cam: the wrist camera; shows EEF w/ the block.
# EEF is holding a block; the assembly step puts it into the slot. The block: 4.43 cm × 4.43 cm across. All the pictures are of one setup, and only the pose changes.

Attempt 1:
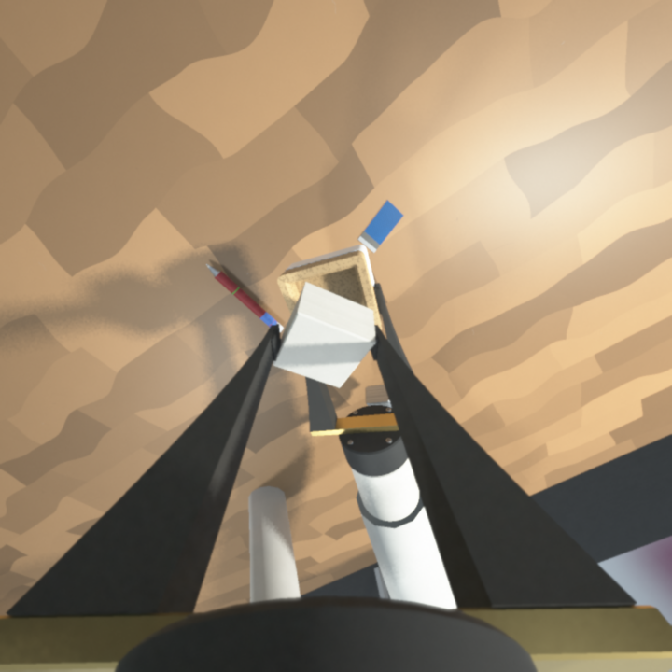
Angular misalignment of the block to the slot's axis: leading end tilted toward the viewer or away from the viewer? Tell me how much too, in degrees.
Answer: 7.2° toward
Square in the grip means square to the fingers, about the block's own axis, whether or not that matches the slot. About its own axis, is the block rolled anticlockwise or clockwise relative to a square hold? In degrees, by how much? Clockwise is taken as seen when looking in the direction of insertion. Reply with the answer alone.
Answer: 23.6° clockwise
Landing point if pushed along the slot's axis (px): (330, 307)
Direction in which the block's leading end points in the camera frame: [0.08, -0.66, 0.75]

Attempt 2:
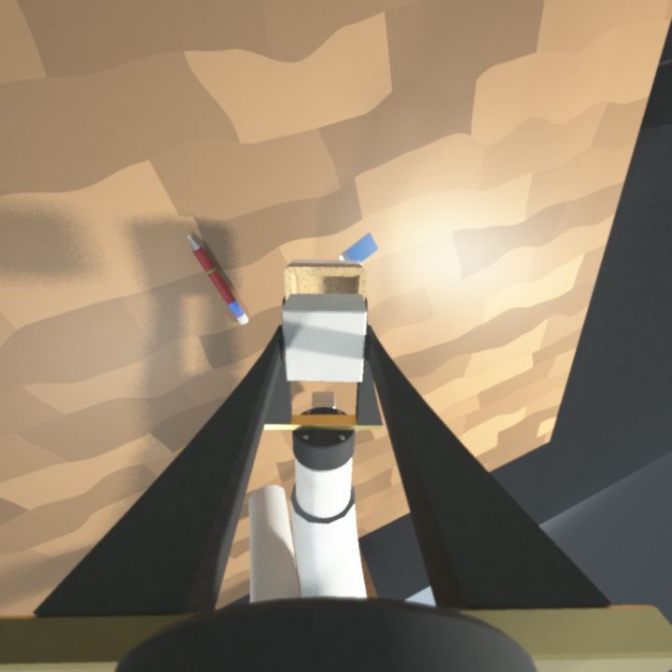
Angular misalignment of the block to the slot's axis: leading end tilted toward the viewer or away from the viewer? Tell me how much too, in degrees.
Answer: 0.0°
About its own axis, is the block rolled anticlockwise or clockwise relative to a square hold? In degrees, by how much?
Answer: 0.0°
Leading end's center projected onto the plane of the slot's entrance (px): (325, 305)
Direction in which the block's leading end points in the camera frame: [0.04, -0.44, 0.90]
